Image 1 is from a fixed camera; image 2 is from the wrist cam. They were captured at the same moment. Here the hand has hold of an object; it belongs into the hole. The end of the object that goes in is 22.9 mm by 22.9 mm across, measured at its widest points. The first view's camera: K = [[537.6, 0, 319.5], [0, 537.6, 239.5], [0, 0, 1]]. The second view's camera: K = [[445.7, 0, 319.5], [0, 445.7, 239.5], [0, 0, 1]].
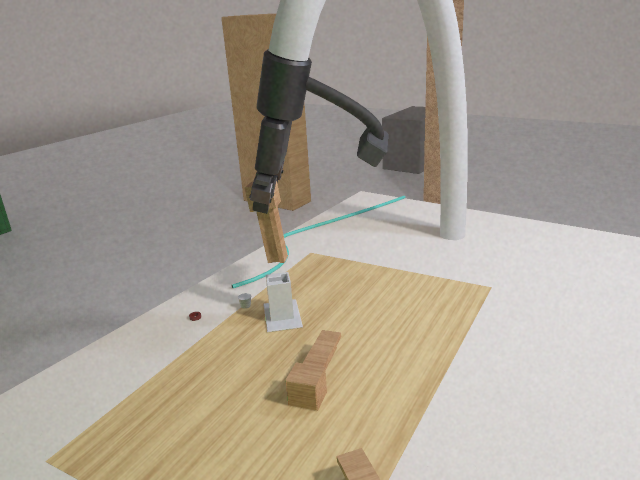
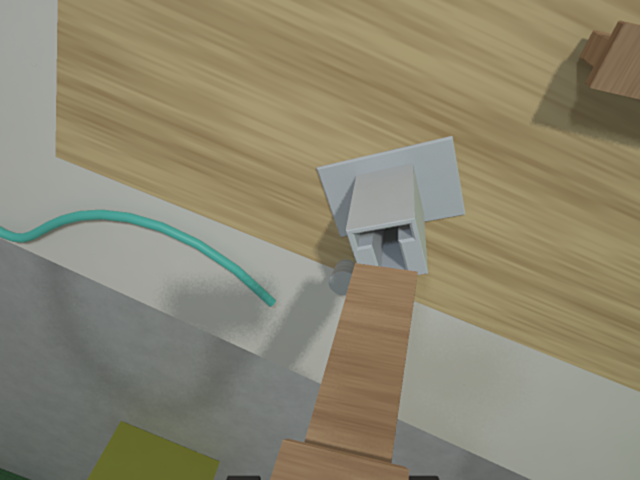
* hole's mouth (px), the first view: (277, 278)
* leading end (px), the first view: (277, 260)
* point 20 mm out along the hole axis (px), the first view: (276, 264)
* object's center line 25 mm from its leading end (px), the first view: (273, 241)
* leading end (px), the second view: (385, 287)
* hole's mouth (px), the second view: (387, 252)
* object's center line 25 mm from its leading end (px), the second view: (374, 340)
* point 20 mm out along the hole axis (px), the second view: (386, 282)
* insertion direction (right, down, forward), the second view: [0.15, -0.57, 0.81]
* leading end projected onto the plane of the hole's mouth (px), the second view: (387, 249)
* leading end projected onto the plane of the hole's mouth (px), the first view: (279, 278)
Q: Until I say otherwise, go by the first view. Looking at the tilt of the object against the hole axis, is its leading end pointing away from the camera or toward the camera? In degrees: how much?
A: 8 degrees toward
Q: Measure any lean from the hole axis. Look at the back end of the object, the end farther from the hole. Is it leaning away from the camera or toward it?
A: Away
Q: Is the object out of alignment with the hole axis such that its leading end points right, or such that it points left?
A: right
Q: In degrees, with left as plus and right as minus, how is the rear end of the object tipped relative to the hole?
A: +6°
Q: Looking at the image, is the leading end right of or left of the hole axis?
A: right
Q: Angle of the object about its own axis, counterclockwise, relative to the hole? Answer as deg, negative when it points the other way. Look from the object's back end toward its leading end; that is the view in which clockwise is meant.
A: -16
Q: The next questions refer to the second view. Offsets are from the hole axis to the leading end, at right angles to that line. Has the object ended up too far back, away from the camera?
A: No
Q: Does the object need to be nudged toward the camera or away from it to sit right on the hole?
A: Away from it
